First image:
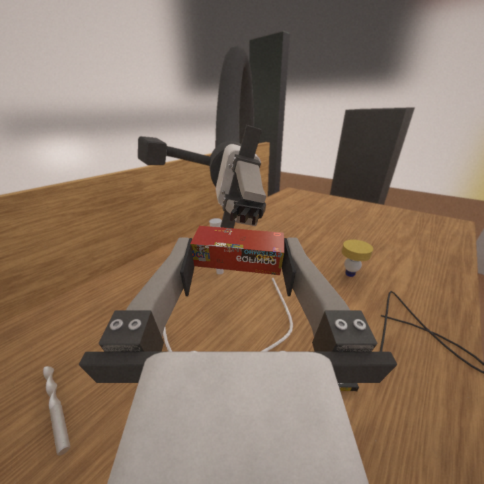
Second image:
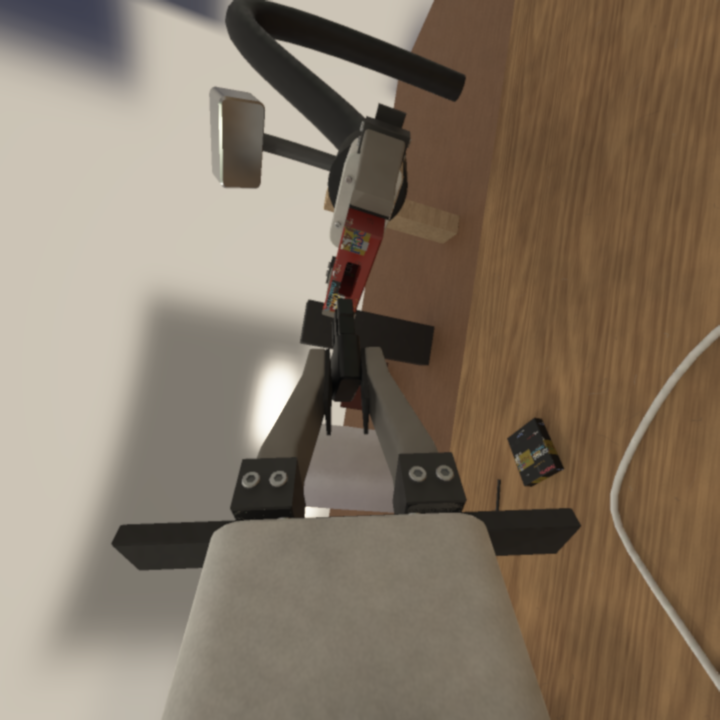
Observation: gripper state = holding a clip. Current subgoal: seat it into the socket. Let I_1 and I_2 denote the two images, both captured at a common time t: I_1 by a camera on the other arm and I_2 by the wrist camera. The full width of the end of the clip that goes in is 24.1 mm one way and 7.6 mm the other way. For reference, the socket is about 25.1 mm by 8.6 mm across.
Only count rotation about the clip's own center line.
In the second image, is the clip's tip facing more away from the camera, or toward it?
Away
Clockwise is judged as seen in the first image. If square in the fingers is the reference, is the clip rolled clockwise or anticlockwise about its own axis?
Anticlockwise
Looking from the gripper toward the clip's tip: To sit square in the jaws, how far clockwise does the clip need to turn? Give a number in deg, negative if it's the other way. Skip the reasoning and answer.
-10
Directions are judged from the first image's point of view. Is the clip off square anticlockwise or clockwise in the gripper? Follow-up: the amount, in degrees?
10° anticlockwise
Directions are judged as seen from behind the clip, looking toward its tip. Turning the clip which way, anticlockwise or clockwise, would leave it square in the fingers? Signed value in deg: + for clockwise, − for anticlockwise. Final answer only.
-10
